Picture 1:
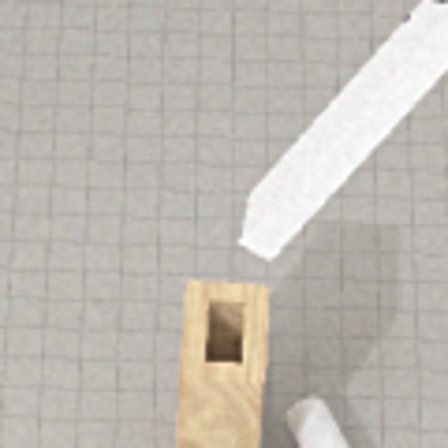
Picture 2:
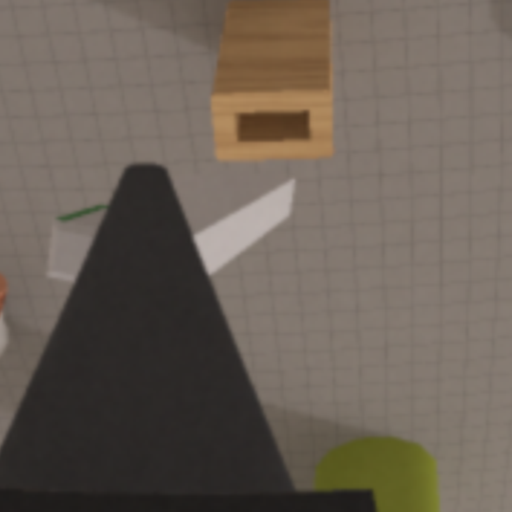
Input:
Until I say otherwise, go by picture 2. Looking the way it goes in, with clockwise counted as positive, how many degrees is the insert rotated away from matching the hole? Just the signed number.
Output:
+7
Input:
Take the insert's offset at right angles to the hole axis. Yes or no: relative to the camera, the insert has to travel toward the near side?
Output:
No
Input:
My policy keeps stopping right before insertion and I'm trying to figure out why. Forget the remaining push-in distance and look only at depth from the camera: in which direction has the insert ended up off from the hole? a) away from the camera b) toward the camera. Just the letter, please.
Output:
b
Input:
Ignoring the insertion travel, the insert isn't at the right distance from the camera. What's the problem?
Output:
It's too close to the camera.
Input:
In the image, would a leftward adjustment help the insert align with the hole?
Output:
No
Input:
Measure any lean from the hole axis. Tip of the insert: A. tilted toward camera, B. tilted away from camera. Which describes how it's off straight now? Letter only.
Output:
B
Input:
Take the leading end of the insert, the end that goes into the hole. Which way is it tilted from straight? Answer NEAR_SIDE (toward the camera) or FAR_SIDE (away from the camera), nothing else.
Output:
FAR_SIDE
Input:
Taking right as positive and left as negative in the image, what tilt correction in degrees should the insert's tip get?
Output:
-10°
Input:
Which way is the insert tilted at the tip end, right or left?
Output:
Right
